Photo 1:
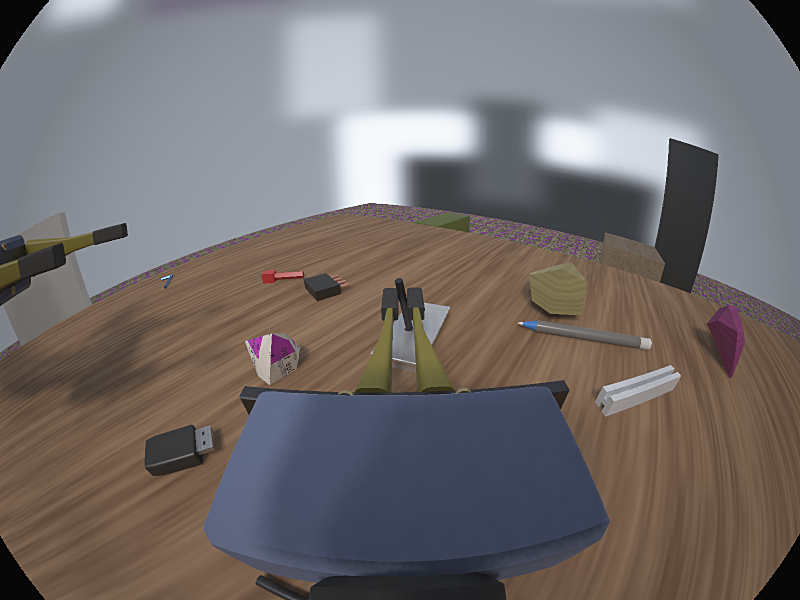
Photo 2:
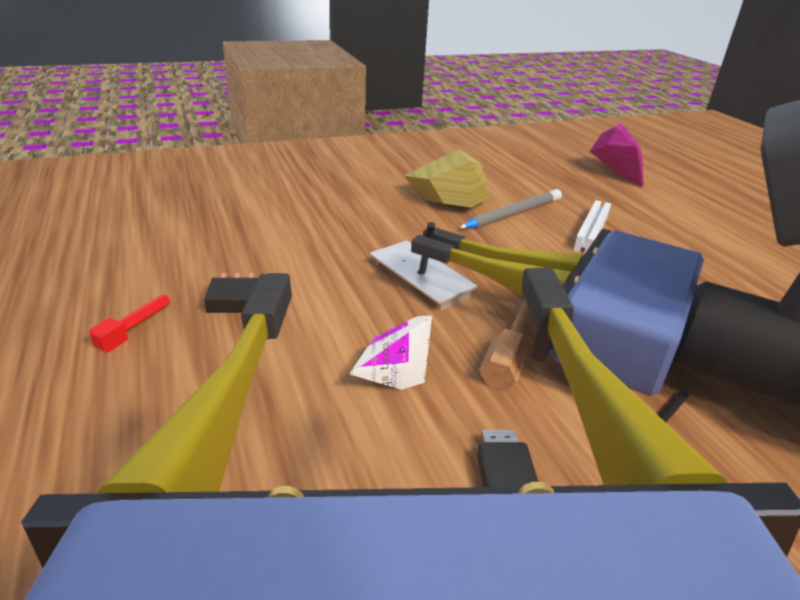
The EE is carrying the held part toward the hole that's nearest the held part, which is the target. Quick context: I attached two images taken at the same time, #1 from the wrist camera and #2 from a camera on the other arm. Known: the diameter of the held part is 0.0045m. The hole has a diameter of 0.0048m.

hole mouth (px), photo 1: (408,328)
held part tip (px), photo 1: (409,328)
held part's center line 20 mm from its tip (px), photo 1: (403,303)
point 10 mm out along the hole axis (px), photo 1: (408,314)
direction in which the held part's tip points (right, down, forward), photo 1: [0.18, 0.78, 0.60]
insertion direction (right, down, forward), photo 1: [0.02, 0.88, 0.47]
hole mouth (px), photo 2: (421,272)
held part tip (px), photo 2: (422,271)
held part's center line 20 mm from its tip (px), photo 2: (427,246)
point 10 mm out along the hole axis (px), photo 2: (422,257)
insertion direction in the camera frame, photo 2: [-0.05, 0.83, 0.56]
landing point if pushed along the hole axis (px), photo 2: (422,272)
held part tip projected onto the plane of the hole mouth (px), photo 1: (409,329)

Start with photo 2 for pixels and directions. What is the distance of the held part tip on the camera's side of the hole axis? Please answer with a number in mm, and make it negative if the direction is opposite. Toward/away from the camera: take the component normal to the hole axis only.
0

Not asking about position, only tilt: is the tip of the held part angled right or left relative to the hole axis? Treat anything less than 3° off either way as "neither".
left

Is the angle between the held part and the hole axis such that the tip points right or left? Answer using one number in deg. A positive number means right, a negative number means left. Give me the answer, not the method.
-4

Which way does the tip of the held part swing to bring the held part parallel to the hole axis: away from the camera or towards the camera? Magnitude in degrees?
13° towards

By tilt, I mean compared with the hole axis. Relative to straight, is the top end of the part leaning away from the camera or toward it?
It leans 13 degrees toward the camera.

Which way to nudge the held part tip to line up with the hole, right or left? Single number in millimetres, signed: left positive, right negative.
1

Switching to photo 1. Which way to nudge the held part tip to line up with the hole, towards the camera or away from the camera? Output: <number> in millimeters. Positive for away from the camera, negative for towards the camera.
0

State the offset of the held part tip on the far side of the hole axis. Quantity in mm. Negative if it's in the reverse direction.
0
